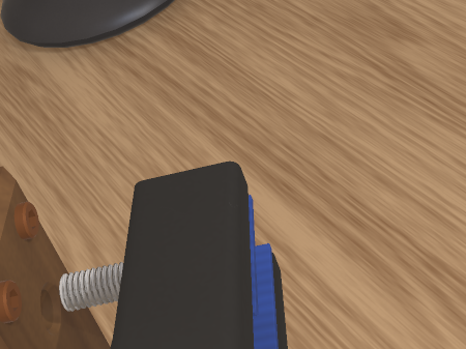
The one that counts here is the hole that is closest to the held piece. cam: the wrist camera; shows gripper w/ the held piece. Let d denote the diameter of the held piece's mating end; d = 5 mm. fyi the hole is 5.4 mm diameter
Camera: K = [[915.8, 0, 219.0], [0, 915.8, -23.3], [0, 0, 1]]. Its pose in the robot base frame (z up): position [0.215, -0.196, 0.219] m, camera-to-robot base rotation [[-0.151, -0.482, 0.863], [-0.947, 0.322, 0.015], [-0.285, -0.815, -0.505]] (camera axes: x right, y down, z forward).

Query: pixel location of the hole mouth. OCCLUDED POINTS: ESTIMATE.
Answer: (51,308)
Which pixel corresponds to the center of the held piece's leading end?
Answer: (65,292)
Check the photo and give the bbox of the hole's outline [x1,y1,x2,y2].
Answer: [42, 288, 58, 329]
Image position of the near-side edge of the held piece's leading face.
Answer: (59,294)
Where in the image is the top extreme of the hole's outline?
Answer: (48,288)
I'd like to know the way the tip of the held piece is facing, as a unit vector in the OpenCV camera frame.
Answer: [-0.96, 0.24, 0.15]
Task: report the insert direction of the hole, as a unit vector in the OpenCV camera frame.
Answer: [-0.96, 0.24, 0.15]
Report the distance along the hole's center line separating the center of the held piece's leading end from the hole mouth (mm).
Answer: 3.3 mm
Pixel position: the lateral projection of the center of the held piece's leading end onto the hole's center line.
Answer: (73,303)
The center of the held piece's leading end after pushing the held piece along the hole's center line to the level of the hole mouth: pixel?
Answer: (42,297)
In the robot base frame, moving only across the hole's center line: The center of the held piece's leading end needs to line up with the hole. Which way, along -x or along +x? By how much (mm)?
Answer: +x, 0.3 mm
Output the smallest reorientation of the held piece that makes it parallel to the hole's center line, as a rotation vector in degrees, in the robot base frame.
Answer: [0, 0, 0]
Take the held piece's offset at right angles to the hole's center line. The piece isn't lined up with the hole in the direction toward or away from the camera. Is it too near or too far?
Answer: Too near
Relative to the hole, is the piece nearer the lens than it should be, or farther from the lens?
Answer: Nearer
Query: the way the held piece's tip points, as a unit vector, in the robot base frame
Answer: [0.15, 0.99, 0.00]
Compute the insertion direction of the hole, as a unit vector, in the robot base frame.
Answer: [0.15, 0.99, 0.00]
